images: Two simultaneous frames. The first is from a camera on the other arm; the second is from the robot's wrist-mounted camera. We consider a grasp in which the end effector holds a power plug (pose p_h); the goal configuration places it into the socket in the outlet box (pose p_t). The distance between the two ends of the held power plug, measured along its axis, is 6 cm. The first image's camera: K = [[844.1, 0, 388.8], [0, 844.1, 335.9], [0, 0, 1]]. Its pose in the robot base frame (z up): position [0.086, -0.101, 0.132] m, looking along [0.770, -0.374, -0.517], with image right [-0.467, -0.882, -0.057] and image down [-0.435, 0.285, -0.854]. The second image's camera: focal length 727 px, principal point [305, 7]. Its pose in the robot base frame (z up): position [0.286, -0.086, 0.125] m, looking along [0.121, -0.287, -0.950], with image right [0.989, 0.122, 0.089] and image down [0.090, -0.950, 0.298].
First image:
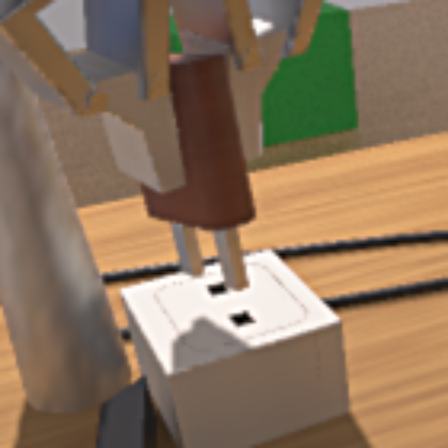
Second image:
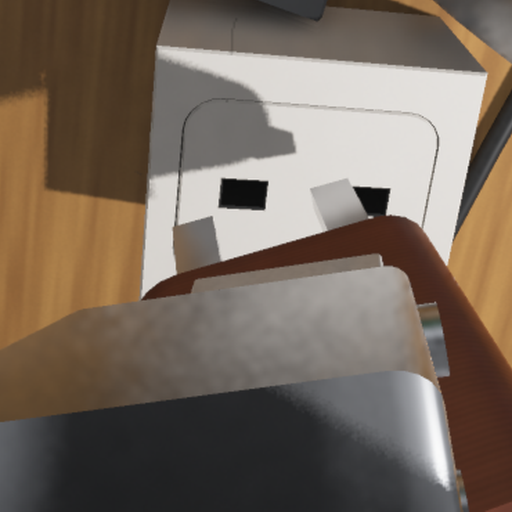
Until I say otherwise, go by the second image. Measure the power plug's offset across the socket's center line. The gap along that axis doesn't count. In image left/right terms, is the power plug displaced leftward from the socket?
Yes

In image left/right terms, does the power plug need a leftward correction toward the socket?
No

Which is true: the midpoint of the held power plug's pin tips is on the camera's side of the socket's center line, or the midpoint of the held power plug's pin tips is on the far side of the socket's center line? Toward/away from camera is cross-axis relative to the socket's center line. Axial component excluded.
camera's side

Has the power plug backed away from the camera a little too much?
No

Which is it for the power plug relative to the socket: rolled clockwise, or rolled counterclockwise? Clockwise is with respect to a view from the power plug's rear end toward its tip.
counterclockwise

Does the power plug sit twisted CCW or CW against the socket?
It sits twisted 17° CCW.

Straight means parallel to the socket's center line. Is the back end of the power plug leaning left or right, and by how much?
Right, 8°

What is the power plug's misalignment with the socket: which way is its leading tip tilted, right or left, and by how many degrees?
Left, 8 degrees

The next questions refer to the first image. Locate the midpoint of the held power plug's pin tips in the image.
[215, 281]

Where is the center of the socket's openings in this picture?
[229, 303]

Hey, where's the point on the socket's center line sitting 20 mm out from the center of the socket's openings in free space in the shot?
[218, 242]

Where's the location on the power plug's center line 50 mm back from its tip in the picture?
[174, 99]

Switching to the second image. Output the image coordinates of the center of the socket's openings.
[305, 198]

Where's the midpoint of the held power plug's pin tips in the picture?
[263, 210]

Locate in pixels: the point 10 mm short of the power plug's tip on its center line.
[274, 249]

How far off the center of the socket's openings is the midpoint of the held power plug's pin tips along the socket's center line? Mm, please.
12 mm

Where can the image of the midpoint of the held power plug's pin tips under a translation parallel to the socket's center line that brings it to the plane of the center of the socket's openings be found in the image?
[260, 170]

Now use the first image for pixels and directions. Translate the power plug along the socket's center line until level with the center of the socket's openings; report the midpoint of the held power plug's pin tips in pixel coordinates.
[222, 320]

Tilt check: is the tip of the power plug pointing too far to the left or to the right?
right

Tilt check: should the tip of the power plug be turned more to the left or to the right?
left

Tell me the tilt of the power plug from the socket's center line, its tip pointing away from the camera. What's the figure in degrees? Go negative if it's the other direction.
-7

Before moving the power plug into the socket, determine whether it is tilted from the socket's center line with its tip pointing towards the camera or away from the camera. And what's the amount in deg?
towards, 7 degrees

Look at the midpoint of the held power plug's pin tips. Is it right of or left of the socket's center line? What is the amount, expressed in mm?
left, 3 mm

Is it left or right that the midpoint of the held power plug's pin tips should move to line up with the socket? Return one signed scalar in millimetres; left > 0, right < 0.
-3
